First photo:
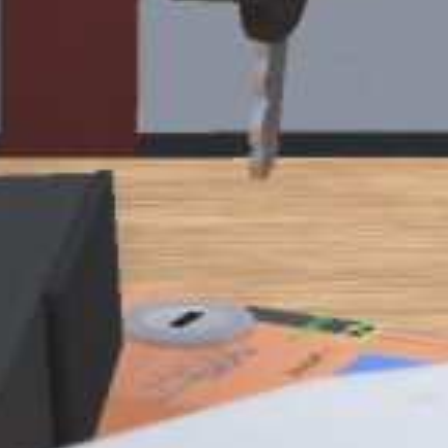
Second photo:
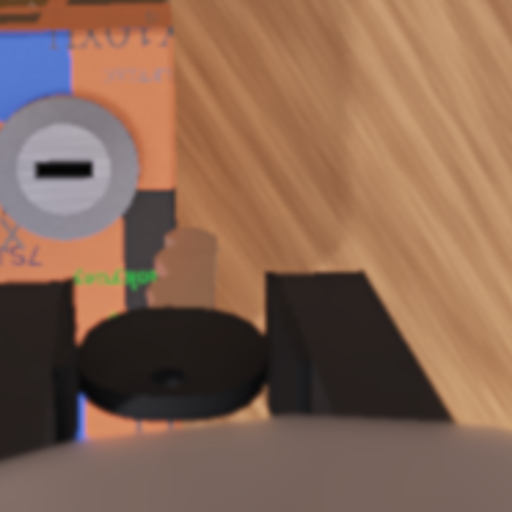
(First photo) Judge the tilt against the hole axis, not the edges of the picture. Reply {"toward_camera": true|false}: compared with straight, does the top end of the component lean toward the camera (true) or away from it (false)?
{"toward_camera": true}

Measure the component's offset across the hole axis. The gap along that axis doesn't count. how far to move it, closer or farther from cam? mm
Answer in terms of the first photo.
closer, 14.6 mm

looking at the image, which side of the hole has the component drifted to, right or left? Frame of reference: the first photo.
right

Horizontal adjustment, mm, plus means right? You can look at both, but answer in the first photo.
-11.8 mm

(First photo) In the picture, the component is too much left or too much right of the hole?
Too much right

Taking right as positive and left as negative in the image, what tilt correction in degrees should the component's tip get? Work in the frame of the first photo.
4°
